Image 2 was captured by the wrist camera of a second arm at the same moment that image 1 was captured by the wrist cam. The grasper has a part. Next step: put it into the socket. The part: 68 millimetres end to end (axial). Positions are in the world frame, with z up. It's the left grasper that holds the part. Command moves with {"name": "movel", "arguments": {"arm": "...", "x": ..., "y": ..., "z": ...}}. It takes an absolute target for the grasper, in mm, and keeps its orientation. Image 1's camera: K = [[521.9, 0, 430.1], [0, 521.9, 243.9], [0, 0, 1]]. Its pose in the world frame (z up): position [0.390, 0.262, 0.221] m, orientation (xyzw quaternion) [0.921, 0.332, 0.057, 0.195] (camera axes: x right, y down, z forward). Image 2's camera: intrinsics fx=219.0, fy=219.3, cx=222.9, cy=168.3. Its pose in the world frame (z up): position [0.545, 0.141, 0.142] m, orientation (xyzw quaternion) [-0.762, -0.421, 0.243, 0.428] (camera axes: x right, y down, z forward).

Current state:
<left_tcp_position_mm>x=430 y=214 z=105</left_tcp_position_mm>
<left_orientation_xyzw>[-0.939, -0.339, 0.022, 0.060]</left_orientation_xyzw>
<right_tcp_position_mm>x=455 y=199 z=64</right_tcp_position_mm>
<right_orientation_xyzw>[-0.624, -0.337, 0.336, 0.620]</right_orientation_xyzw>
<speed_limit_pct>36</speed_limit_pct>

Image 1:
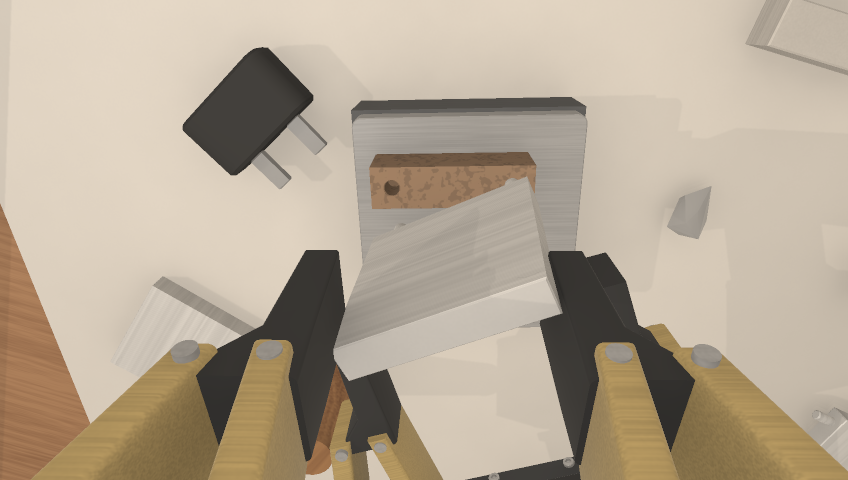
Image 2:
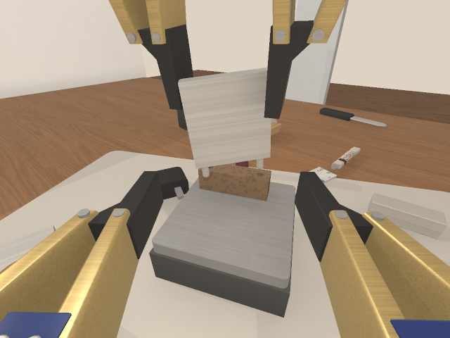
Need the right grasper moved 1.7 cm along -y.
{"name": "movel", "arguments": {"arm": "right", "x": 455, "y": 182, "z": 64}}

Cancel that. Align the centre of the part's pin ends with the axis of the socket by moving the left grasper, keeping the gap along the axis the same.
{"name": "movel", "arguments": {"arm": "left", "x": 425, "y": 218, "z": 105}}

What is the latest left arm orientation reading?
[-0.939, -0.339, 0.022, 0.060]
